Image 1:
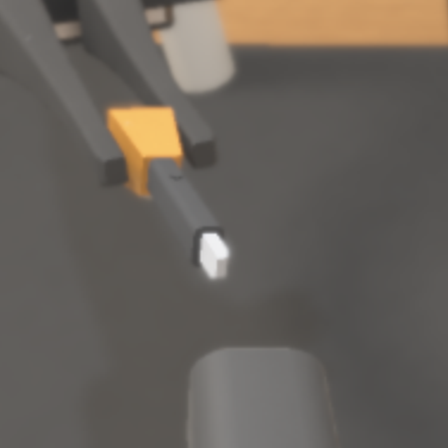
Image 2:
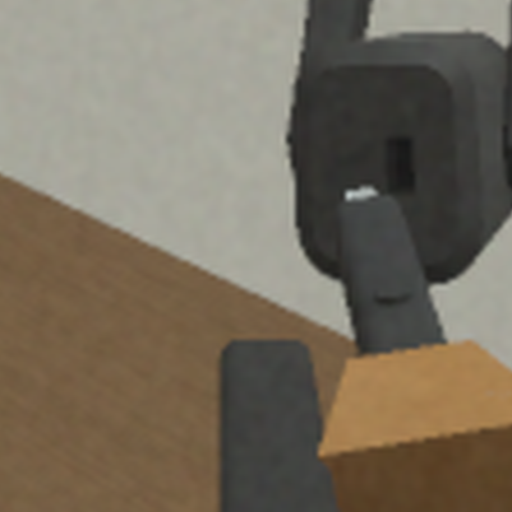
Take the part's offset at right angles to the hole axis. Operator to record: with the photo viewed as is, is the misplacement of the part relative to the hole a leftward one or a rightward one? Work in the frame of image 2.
Rightward
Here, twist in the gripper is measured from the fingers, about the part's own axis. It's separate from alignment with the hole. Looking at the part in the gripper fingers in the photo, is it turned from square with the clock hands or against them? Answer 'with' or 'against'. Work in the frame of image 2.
against
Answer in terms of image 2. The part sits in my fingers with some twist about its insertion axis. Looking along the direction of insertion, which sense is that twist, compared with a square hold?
Counterclockwise
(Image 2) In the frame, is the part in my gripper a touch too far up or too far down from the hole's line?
down
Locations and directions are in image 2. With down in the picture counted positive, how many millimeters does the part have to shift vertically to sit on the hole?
-1.4 mm
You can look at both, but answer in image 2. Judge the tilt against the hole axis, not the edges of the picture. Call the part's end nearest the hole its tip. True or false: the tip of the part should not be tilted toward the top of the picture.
True
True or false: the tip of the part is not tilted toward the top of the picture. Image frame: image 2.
False
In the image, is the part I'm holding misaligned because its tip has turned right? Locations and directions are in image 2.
No
